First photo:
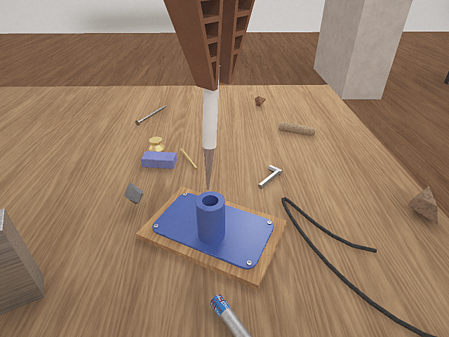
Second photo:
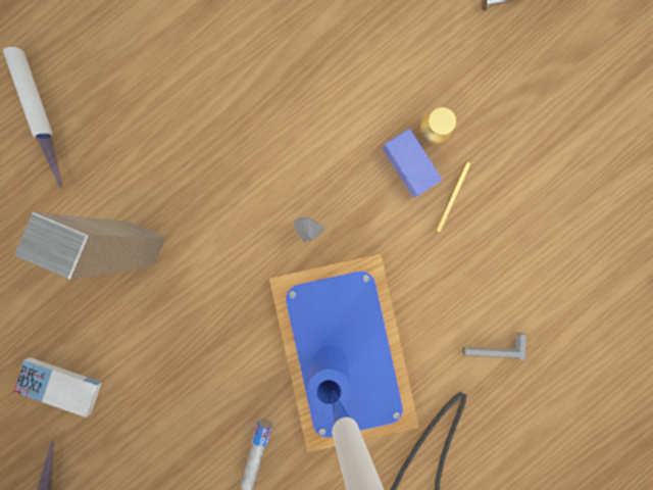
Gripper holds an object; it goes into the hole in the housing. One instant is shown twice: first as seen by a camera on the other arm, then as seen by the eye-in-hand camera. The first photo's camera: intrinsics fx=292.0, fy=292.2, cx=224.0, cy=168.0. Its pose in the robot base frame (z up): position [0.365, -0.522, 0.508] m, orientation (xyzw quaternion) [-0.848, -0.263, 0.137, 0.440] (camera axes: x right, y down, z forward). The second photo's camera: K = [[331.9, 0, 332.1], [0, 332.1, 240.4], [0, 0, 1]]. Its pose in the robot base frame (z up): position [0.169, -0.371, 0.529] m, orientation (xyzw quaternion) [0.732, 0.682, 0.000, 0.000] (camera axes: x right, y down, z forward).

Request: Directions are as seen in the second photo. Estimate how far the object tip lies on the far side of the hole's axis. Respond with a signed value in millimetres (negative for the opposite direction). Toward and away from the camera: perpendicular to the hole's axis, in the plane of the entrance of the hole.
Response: -4.0

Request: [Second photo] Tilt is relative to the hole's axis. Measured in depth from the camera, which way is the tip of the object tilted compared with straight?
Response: Away from the camera

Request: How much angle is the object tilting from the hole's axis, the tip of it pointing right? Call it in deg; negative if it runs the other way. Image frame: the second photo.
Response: -8

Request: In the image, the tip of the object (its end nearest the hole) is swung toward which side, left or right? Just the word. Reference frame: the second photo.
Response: left
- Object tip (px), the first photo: (207, 189)
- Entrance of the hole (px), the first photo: (210, 200)
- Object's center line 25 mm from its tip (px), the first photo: (208, 162)
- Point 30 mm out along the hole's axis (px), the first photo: (209, 171)
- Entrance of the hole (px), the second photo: (328, 392)
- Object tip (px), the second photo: (332, 391)
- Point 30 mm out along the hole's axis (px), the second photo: (328, 421)
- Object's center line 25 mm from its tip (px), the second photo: (340, 414)
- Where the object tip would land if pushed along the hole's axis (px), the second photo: (332, 384)
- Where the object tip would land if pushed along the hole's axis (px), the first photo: (208, 197)
